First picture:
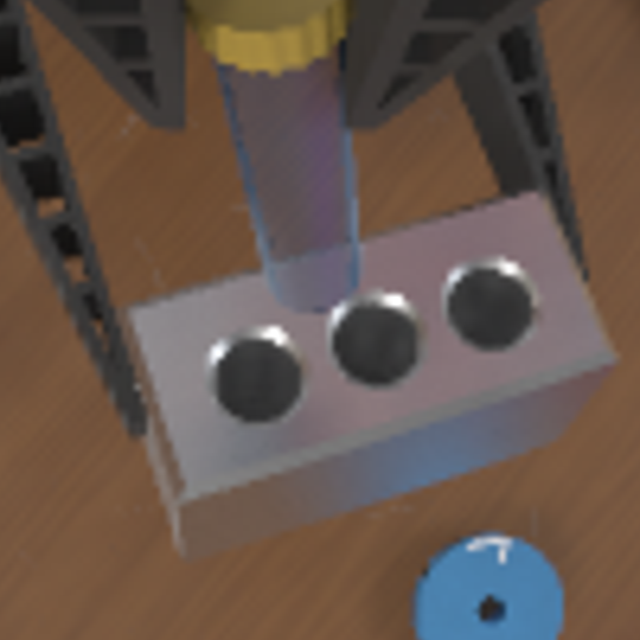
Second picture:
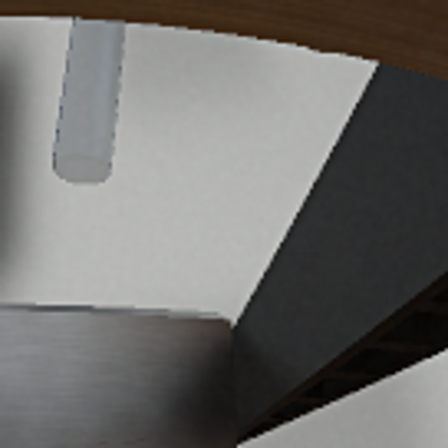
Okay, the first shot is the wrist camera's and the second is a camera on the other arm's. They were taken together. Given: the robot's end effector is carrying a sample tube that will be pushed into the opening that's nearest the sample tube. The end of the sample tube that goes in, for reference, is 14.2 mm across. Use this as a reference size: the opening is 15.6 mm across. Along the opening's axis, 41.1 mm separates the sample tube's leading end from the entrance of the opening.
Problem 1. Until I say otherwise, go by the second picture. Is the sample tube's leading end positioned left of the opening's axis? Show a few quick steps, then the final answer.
Tip at [81, 172], opening at [116, 335]
Gap along the axis ≈ 41.1 mm
Pushed straight in, it lands at [83, 334]
Its miss has a component of 32.6 px left
Scale that way ≈ 4.54 px/mm
Offset = 32.6 / 4.54 = 7.2 mm
Answer: Yes
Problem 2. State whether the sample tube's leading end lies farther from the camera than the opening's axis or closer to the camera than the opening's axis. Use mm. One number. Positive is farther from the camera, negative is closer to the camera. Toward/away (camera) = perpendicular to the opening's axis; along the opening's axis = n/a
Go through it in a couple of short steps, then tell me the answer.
The second picture: tip at [81, 172], opening at [116, 335]
The first picture: tip at [313, 271], opening at [258, 377]
Let g be the gap along the axis, d the offset away from the second picture's camera, and s the offset to the right in the second picture
s ≈ -7.2 mm
In the second picture it looks 39.5 mm out along the axis: 0.95 g - 0.3 d - 0.01 s = 39.5
In the first picture it looks 16.1 mm out along the axis: 0.33 g - 0.91 d - 0.24 s = 16.1
Solving: g = 41.2 mm, d = -0.8 mm
Answer: -0.8
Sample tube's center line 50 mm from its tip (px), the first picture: [287, 103]
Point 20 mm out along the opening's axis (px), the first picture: [261, 336]
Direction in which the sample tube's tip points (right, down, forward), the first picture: [0.10, 0.39, 0.91]
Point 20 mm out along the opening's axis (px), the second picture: [114, 252]
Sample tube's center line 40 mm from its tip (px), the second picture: [96, 44]
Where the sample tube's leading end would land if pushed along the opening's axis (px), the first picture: [298, 365]
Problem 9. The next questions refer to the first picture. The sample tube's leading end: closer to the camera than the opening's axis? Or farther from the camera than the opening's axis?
Farther
